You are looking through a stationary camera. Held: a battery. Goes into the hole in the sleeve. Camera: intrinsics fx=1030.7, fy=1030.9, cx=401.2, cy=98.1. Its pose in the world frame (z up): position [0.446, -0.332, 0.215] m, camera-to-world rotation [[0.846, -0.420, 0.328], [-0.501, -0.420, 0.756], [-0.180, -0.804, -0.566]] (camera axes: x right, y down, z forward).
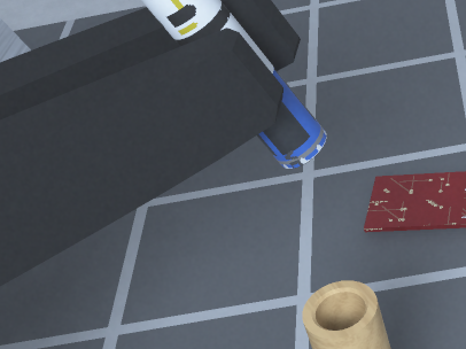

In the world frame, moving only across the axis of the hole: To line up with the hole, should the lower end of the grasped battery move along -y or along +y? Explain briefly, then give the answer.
Move right ≈ -2.6 mm, along [0.96, -0.27, 0.00]
Move to the far side ≈ 1.6 mm, along [0.27, 0.96, 0.00]
y: -2.6 × -0.27 + 1.6 × 0.96 = 2.2 mm
Final answer: +y
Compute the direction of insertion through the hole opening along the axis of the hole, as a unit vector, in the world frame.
[0.00, 0.00, -1.00]
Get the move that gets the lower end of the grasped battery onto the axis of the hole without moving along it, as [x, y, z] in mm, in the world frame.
[-2.1, 2.3, 0.0]
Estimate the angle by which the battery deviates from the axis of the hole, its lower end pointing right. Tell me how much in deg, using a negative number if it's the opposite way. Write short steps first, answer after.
Lower end at (304, 149)
30 mm back along its center line: (209, 33)
If it were straight, that would be at (264, 15)
The difference has a component of 58.7 px left
At about 5.77 px/mm, that's 58.7 / 5.77 = 10.2 mm
Its rear end leans asin(10.2 / 30) = 20° that way, so its lower end points right
Final answer: 20
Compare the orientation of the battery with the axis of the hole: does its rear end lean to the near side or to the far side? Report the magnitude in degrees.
far side, 6 degrees
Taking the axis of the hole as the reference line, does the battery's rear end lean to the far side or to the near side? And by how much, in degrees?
far side, 6 degrees
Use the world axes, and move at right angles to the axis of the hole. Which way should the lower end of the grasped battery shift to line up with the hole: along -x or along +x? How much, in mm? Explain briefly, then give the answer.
Move right ≈ -2.6 mm, along [0.96, -0.27, 0.00]
Move to the far side ≈ 1.6 mm, along [0.27, 0.96, 0.00]
x: -2.6 × 0.96 + 1.6 × 0.27 = -2.1 mm
Final answer: -x, 2.1 mm
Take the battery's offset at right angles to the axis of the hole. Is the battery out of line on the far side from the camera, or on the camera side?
On the camera side, 1.6 mm.
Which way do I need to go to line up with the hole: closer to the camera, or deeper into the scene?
Deeper into the scene.
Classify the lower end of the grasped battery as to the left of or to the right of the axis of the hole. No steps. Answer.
right
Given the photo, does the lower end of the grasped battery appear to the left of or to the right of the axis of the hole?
right
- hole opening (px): (339, 308)
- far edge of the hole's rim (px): (334, 291)
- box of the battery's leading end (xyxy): [282, 130, 326, 169]
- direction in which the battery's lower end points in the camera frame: [0.51, 0.70, 0.49]
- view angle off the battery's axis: 62 degrees
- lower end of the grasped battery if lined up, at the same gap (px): (290, 149)
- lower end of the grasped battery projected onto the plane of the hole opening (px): (352, 310)
